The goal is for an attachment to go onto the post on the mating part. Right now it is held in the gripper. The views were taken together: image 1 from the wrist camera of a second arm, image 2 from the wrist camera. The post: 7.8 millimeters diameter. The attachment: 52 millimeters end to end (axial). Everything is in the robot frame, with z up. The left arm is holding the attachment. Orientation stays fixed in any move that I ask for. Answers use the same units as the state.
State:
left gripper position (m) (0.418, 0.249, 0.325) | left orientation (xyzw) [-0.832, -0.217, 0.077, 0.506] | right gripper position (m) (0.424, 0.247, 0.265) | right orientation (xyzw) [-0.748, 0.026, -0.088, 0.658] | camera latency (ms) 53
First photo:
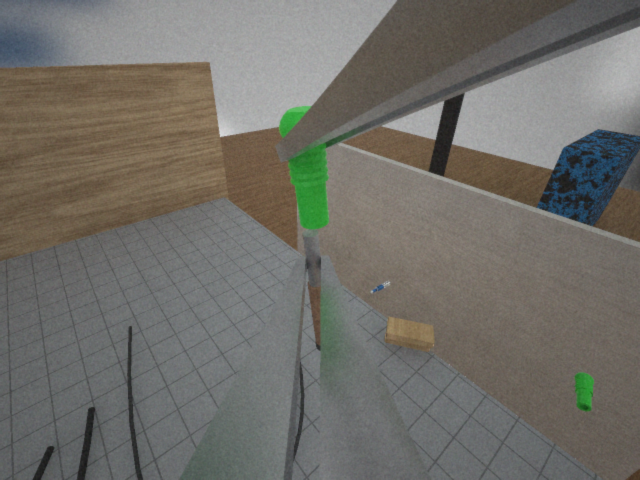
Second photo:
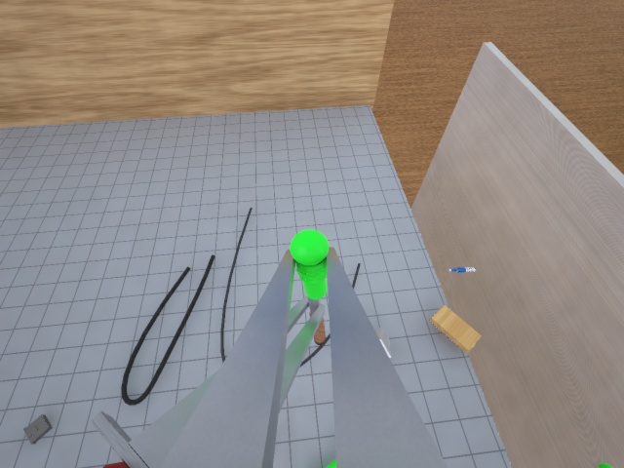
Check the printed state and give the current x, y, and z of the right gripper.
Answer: (0.424, 0.247, 0.265)
